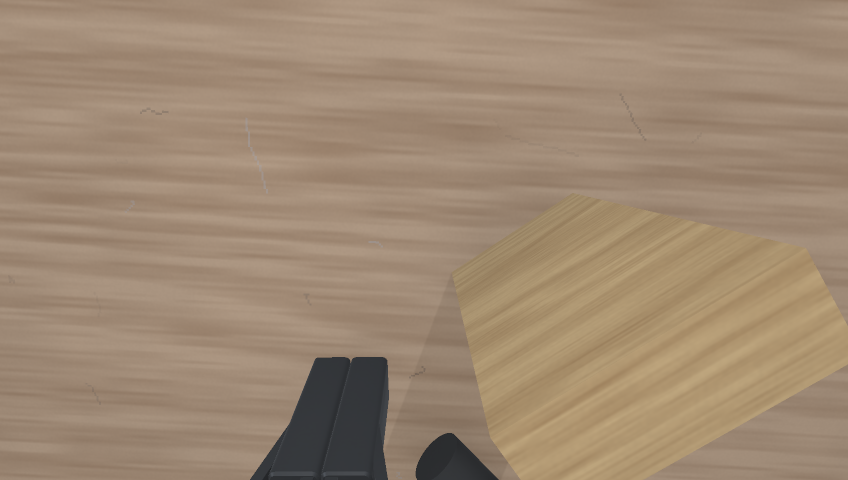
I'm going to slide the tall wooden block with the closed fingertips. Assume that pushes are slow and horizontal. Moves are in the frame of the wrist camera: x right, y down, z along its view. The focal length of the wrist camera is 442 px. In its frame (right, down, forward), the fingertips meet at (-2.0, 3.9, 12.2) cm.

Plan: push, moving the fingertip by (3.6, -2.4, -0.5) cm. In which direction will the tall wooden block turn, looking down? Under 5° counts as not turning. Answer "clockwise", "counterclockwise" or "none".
none

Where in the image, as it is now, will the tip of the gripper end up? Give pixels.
(486, 293)

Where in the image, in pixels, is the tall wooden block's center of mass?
(567, 295)

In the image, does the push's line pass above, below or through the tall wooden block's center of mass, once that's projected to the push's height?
Through it
